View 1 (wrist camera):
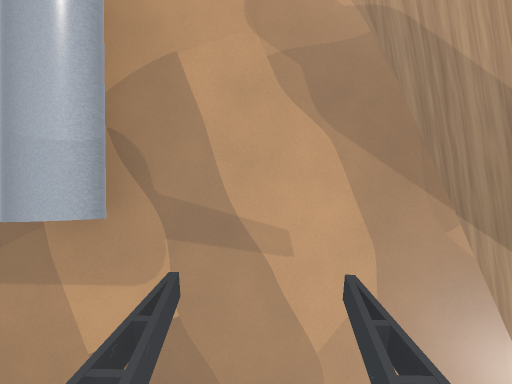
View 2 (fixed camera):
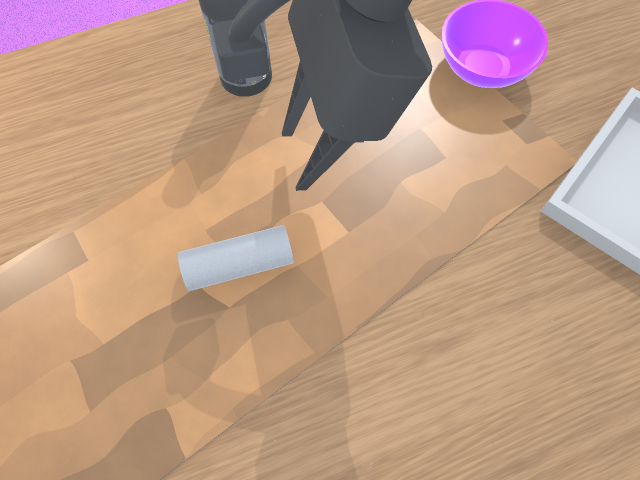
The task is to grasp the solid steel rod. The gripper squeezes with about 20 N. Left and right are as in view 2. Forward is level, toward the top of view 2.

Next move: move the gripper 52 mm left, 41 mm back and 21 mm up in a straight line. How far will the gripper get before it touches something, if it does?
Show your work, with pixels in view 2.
Path of the gripper's tip: [293, 161] to [227, 189]
Height above the table: 24 mm to 45 mm
Nothing is in the way.
Answer: All the way
